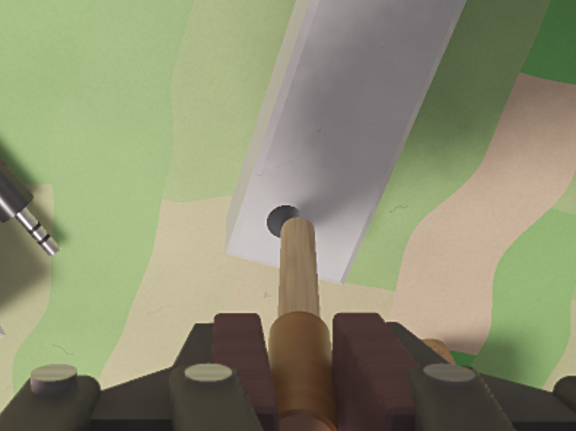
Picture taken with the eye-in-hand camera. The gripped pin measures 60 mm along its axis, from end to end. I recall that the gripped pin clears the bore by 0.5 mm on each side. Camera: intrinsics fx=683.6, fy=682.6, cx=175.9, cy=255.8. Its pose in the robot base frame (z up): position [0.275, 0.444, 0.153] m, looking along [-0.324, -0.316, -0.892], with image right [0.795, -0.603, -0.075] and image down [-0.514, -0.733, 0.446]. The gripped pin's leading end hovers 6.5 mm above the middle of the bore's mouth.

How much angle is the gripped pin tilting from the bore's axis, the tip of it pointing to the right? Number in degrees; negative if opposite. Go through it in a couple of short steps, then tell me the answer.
Tip at (297, 232)
50 mm back along its center line: (299, 388)
If it were straight, that would be at (329, 390)
The difference has a component of 28.7 px to the left
At about 7.71 px/mm, that's 28.7 / 7.71 = 3.7 mm
Its back end leans asin(3.7 / 50) = 4° that way, so its tip points to the right
Answer: 4
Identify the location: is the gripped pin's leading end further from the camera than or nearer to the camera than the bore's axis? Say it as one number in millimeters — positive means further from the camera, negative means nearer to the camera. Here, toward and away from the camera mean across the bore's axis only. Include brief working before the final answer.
Tip at (297, 232), bore at (285, 222)
Gap along the axis ≈ 6.5 mm
Pushed straight in, it lands at (295, 219)
Its miss has a component of 0.8 px nearer to the camera
Scale that way ≈ 4.45 px/mm
Offset = 0.8 / 4.45 = 0.2 mm
Answer: -0.2
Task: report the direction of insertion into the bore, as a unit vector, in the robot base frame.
[0.00, 0.00, -1.00]
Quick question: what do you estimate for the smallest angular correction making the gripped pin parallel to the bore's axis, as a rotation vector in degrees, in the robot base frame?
[3, 4, 0]
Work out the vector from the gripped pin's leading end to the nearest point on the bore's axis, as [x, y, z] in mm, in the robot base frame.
[-2.0, 0.7, 0.0]
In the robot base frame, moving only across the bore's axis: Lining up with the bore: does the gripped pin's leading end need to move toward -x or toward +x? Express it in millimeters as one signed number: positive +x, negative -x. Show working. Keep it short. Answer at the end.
Move to the right ≈ -2.1 mm, along [0.92, -0.40, 0.00]
Move further from the camera ≈ 0.2 mm, along [-0.40, -0.92, 0.00]
x: -2.1 × 0.92 + 0.2 × -0.4 = -2.0 mm
Answer: -2.0
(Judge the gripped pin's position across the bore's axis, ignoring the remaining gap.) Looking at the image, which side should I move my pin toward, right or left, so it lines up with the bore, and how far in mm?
Left, 2.1 mm
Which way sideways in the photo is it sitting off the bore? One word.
right
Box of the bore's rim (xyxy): [266, 205, 303, 238]
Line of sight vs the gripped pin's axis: 24°
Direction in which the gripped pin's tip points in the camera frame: [0.15, -0.44, 0.88]
